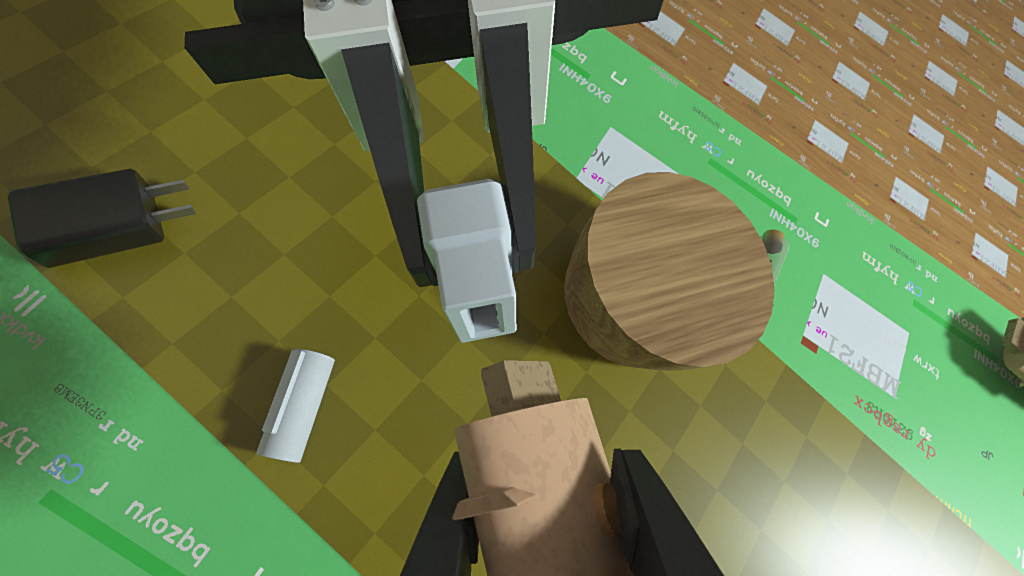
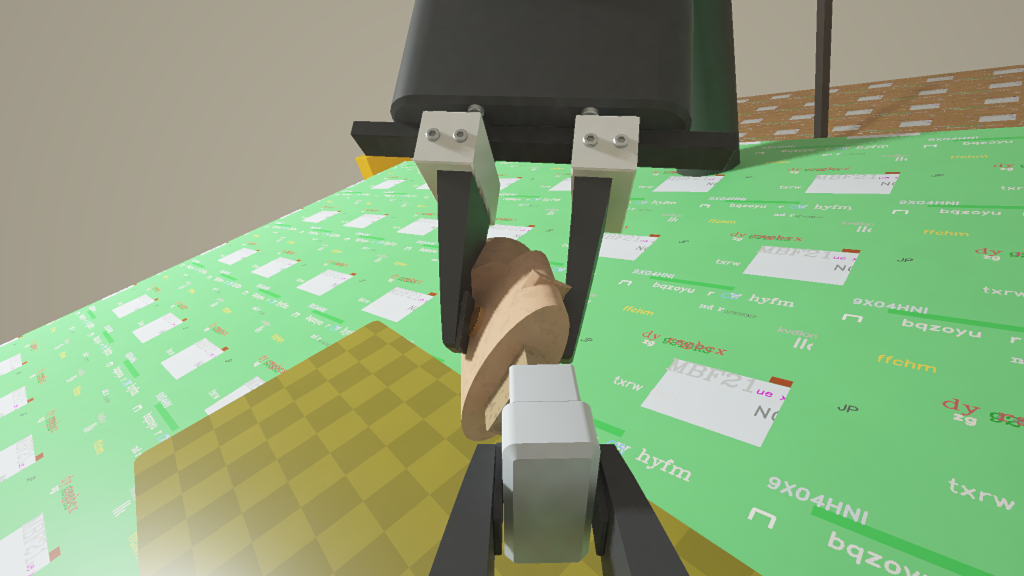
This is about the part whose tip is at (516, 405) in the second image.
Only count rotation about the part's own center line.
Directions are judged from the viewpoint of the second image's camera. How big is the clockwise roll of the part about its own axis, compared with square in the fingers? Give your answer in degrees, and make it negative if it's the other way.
28
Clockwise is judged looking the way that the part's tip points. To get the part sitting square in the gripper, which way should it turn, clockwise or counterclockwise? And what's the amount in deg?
clockwise, 28 deg
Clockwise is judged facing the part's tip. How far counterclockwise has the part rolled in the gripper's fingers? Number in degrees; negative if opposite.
-28
